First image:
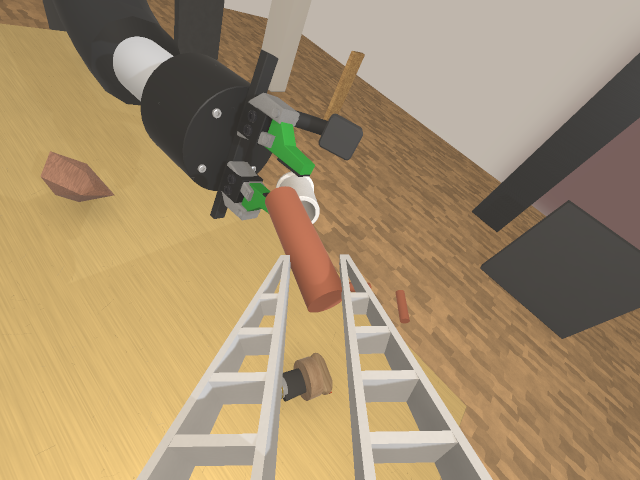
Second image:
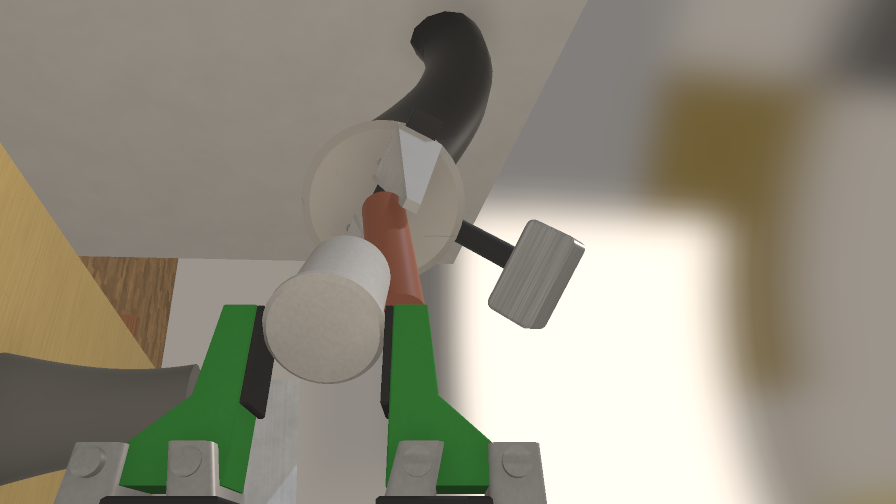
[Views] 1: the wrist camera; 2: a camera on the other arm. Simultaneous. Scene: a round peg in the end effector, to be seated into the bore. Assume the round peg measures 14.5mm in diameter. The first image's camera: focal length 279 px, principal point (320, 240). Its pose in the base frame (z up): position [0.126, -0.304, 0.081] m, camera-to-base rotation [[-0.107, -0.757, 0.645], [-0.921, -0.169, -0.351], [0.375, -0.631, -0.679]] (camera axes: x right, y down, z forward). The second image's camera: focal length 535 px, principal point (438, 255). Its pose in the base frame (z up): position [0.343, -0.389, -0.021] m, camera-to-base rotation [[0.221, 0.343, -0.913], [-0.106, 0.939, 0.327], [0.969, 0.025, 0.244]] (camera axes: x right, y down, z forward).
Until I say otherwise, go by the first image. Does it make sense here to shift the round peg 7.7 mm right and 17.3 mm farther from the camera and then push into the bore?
Not yet. Swing the round peg's rear end 10 degrees left and 18 degrees closer to the camera, pivoting on its tip. Then make that move, and push it straight in.
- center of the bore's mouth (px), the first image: (301, 213)
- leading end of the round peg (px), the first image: (281, 199)
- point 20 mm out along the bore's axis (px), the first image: (307, 236)
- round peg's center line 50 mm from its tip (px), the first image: (327, 300)
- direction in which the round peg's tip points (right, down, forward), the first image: [-0.38, -0.76, 0.53]
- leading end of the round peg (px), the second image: (398, 314)
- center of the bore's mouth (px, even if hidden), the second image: (348, 275)
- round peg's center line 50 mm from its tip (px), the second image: (383, 211)
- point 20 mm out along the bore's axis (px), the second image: (360, 247)
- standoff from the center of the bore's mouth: 12.8 mm
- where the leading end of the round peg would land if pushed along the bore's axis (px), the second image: (394, 338)
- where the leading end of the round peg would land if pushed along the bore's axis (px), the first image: (279, 185)

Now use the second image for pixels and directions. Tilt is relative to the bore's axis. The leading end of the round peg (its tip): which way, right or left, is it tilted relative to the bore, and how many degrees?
Right, 14°
